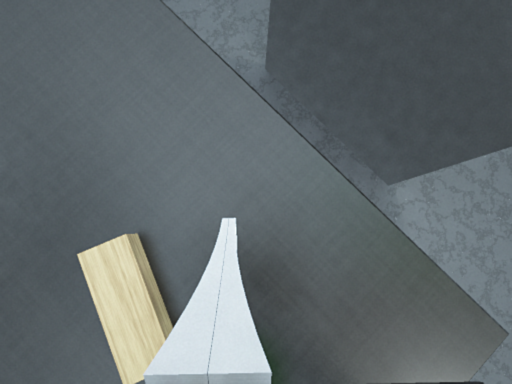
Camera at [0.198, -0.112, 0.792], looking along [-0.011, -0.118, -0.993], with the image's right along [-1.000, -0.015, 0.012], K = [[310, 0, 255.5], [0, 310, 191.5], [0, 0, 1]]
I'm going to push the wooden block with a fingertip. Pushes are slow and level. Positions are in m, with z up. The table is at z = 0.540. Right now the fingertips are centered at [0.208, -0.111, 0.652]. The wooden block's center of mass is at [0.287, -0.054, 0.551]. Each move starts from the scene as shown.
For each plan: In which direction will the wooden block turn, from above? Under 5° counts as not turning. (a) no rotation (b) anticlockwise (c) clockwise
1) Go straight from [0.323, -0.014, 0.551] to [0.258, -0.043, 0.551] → b
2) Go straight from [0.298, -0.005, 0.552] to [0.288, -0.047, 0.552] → b
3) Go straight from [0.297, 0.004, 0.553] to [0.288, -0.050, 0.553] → b
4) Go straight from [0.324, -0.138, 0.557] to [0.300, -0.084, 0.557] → a
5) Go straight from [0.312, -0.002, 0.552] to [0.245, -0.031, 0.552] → b
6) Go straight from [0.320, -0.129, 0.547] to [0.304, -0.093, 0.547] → a
